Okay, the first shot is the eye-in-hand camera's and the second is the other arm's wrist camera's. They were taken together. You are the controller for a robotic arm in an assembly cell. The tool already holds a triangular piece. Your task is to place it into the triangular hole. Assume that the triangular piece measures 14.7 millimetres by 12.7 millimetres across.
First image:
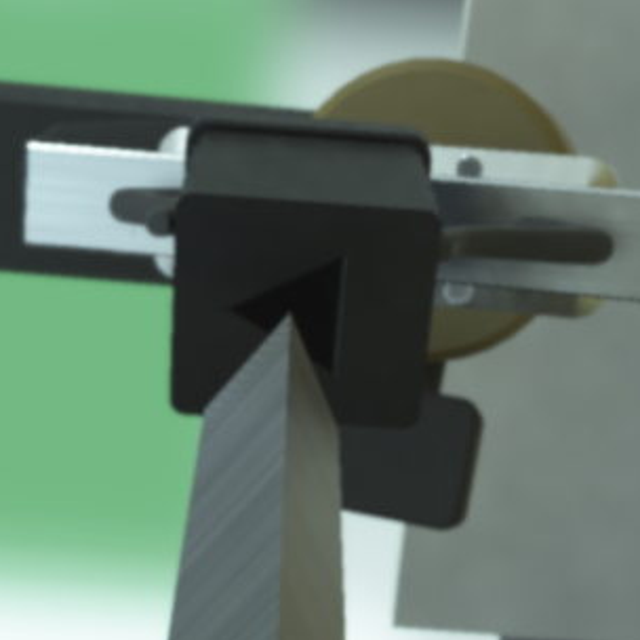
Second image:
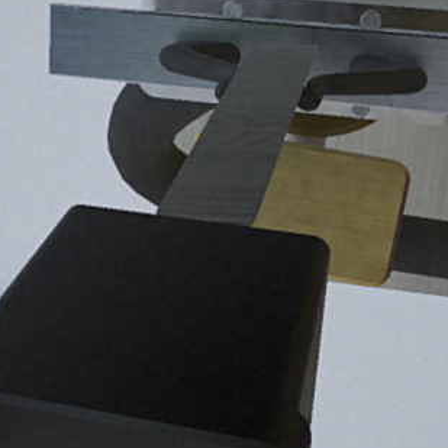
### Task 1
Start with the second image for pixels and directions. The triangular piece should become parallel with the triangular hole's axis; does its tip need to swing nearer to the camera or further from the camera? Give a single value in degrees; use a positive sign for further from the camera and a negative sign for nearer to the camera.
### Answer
-0.8

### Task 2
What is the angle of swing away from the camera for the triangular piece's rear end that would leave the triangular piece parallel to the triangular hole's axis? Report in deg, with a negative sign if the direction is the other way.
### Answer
+0.8

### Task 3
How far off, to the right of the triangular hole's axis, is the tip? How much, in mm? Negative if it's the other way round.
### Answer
-2.4

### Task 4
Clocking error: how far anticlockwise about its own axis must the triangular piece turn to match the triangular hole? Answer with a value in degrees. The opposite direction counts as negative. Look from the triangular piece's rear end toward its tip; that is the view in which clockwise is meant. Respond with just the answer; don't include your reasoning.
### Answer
-24.7

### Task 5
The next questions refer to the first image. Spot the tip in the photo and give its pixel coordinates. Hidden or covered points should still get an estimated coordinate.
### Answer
[277, 382]

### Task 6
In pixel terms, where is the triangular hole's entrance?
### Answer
[302, 316]

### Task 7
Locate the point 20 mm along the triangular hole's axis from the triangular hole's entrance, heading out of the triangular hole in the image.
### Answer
[301, 384]

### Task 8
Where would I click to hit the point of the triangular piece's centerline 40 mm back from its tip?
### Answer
[266, 598]

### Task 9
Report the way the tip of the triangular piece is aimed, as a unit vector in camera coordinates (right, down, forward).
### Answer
[-0.03, -0.43, 0.90]

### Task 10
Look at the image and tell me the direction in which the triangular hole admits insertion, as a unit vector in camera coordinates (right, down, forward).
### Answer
[-0.03, -0.42, 0.91]

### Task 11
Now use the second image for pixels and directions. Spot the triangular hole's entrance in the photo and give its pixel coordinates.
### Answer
[191, 322]

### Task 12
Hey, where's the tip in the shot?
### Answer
[206, 242]

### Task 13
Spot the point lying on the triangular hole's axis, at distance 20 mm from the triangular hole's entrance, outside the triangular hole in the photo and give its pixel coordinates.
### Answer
[224, 244]

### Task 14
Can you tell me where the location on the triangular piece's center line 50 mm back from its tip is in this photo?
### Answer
[263, 113]

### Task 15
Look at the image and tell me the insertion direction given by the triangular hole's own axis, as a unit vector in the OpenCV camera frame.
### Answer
[-0.25, 0.46, -0.85]

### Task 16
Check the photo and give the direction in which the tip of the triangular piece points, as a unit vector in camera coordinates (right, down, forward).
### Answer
[-0.25, 0.48, -0.84]

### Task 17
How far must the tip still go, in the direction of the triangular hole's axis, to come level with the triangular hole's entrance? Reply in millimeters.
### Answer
19.8 mm

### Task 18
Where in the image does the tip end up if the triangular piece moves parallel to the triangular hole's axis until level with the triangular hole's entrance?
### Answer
[171, 319]

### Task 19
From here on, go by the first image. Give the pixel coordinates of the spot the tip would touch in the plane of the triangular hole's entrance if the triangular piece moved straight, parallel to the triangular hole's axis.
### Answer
[281, 314]
